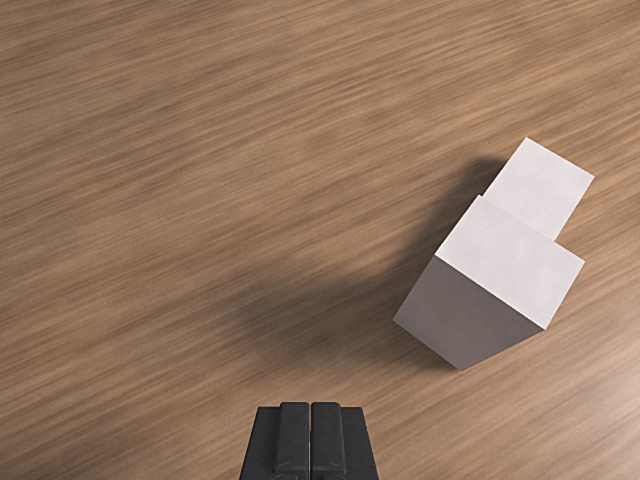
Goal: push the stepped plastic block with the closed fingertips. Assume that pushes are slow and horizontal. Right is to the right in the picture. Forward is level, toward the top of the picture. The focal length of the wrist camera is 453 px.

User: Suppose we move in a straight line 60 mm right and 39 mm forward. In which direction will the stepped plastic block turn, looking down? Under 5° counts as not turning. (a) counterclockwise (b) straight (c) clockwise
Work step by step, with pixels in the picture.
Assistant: The push goes from (309, 445) to (531, 290).
In the picture, it goes mostly right.
The center of mass is at (489, 260). Projected to the push's height, it's at (530, 218).
The push's line passes below the center of mass.
Pushing right, below the center of mass, turns it counterclockwise.
Answer: a

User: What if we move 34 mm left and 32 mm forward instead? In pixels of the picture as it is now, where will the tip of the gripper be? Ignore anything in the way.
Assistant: (180, 309)

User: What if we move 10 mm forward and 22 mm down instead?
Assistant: (309, 407)

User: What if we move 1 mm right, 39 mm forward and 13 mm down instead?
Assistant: (315, 300)
